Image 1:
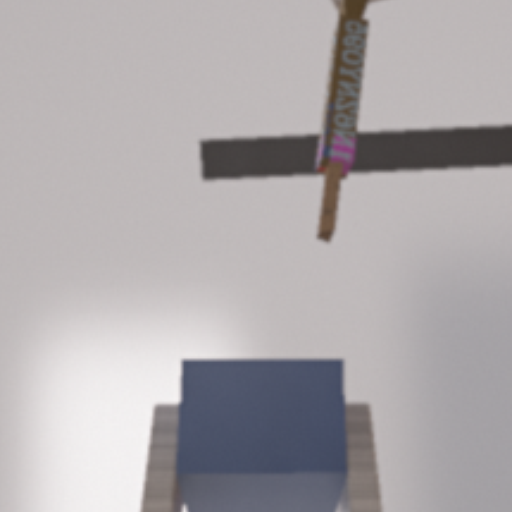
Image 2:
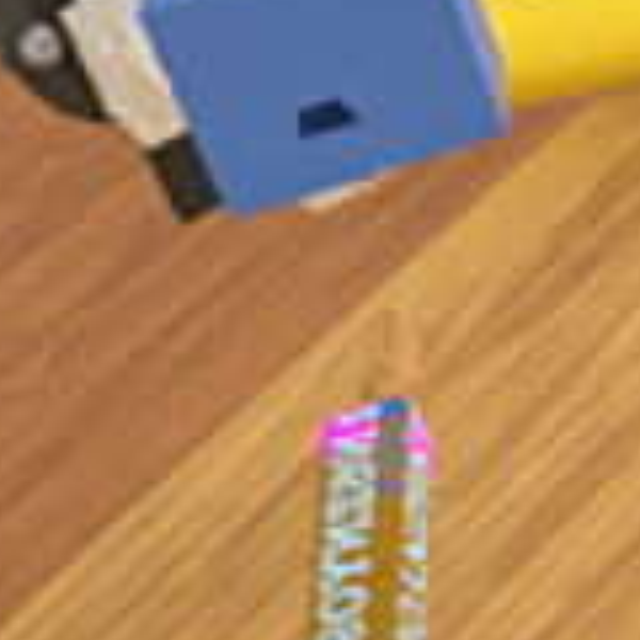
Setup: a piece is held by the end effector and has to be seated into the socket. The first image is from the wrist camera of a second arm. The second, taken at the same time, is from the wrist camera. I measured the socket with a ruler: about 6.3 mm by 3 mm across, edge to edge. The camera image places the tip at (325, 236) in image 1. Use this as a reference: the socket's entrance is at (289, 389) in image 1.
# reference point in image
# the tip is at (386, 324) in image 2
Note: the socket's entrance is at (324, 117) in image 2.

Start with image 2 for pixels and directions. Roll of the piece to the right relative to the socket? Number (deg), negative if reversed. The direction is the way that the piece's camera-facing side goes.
-6
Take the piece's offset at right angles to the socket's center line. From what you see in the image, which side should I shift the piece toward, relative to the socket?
The left
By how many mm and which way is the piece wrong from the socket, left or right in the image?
6.5 mm right
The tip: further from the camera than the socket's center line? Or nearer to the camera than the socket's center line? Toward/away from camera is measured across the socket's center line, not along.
Further
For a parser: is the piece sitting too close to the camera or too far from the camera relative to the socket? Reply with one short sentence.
It is too far from the camera.
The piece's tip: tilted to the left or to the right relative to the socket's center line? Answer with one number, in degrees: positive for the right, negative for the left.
+1
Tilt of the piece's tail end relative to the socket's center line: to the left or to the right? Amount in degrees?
1° left
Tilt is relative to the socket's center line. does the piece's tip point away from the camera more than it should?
no
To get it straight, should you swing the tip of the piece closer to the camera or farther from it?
farther
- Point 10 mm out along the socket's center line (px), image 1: (288, 327)
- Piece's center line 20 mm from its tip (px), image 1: (338, 131)
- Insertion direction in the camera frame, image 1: [0.02, 0.89, -0.46]
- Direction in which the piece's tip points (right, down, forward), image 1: [-0.11, 0.91, -0.40]
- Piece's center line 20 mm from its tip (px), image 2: (375, 494)
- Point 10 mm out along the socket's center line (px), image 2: (320, 170)
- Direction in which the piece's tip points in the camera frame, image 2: [0.03, -0.70, 0.72]
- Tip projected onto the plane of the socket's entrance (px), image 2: (392, 161)
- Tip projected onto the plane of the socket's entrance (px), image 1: (329, 399)
